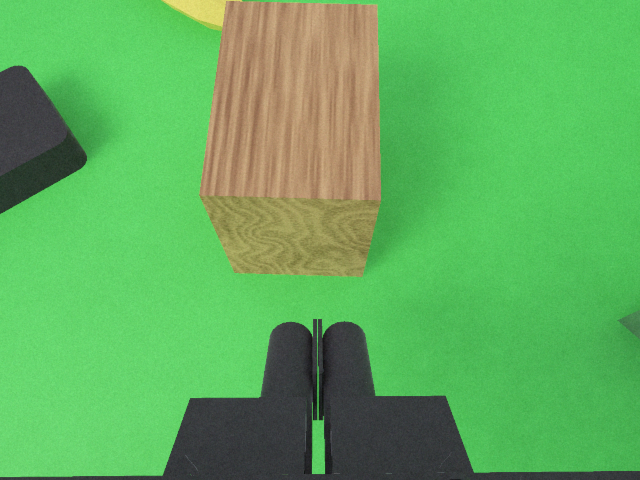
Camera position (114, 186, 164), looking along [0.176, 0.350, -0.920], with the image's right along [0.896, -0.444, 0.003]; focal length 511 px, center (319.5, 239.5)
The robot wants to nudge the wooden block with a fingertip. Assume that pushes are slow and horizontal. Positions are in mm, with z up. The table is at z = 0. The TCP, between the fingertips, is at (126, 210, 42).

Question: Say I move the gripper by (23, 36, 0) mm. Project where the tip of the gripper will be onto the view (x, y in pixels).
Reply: (333, 184)

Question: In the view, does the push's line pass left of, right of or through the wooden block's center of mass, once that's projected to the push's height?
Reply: Right of it

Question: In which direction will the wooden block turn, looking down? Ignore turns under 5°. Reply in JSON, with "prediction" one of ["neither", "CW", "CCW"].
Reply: {"prediction": "CCW"}

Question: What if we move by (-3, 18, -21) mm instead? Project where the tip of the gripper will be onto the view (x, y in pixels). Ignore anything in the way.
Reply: (281, 303)

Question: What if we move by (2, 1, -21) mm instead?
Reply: (321, 349)
